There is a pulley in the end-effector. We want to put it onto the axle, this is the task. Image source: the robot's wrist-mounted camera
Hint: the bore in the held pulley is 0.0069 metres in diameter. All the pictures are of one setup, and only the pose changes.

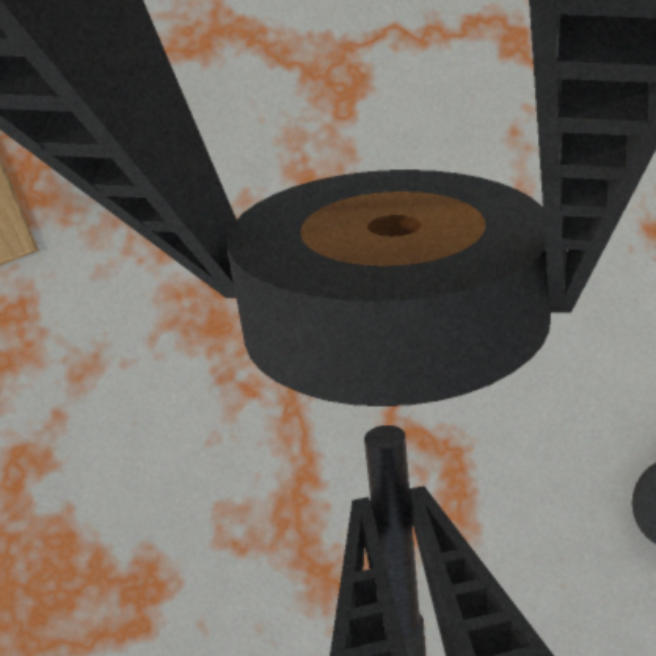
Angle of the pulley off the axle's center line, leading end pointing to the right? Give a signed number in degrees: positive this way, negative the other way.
0

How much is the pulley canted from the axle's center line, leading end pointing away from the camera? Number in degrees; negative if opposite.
0

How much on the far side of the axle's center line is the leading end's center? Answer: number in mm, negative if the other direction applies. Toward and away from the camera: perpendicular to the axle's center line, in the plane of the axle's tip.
-10.8

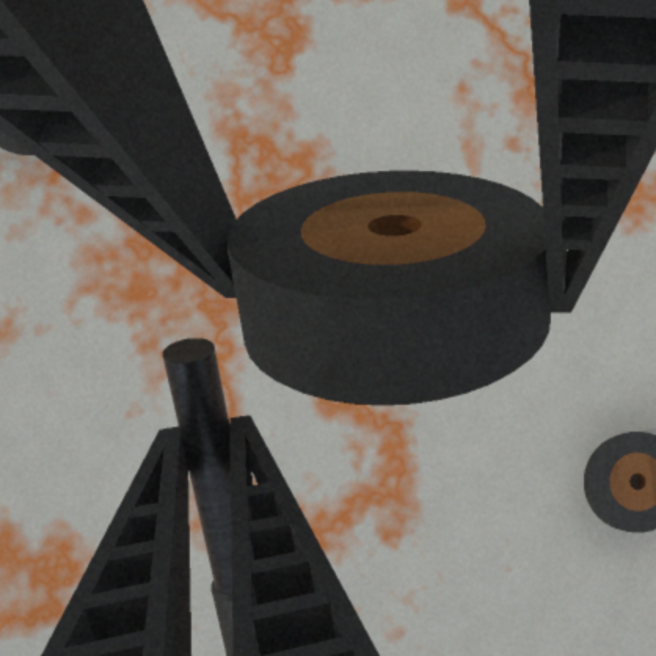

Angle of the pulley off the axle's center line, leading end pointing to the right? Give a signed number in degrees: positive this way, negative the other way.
0

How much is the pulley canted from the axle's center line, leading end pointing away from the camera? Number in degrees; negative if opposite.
0

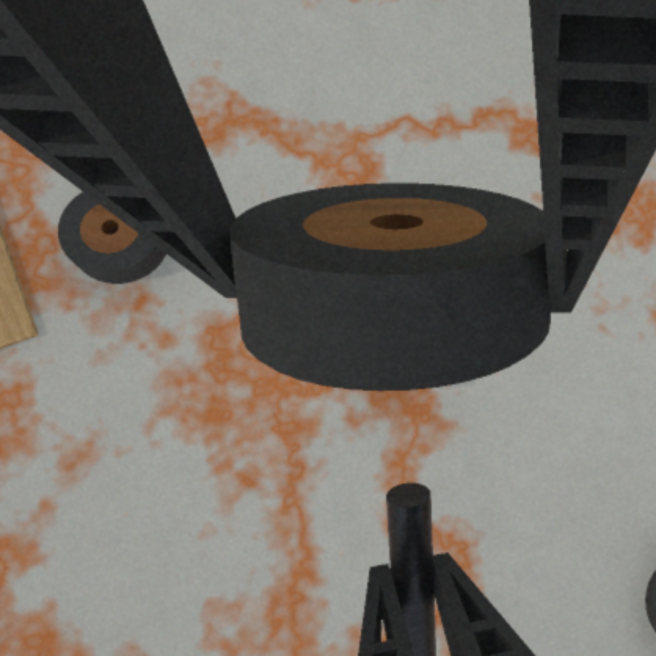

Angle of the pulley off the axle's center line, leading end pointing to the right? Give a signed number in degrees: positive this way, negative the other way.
0

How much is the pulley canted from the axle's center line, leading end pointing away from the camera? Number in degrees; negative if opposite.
0

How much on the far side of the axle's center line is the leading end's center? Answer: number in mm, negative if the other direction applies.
0.0

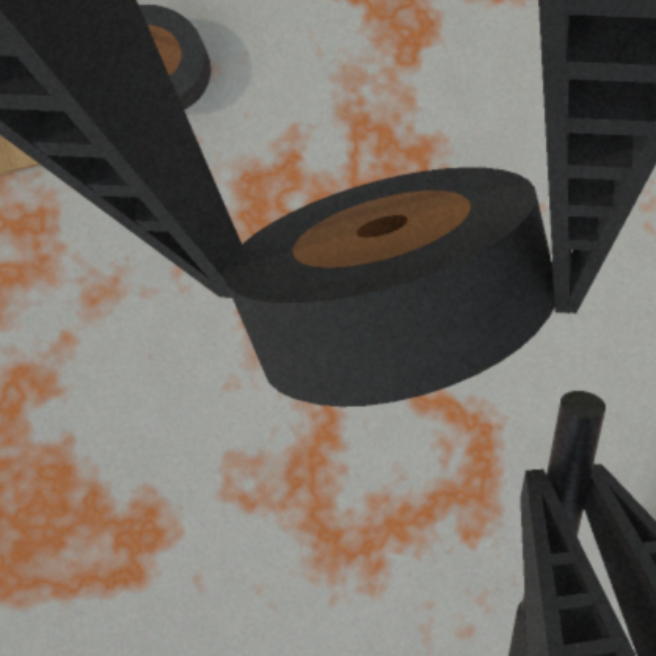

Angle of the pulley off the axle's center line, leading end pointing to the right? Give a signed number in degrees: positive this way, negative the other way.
20

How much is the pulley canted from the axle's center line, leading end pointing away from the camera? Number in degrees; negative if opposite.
-2

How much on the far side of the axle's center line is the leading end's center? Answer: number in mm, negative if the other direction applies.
2.2

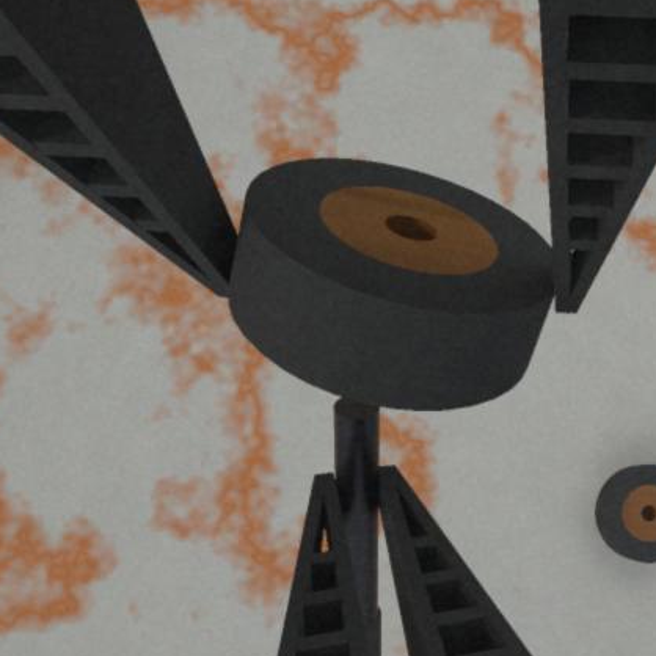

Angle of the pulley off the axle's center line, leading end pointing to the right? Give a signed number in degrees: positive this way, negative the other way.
-12

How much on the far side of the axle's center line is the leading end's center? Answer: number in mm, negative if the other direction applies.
-1.6
